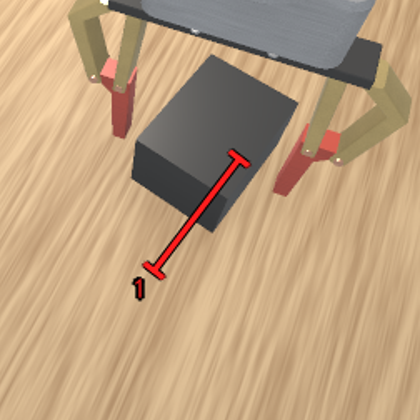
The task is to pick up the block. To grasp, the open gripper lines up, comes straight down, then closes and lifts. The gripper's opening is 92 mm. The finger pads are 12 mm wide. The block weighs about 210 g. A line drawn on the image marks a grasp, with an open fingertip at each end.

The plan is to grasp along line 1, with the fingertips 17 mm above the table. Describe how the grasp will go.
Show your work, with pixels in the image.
Open fingertips: (154, 270) and (239, 158)
Way in: a finger hits the block at (241, 126).
Answer: A finger hits the block on the way in.
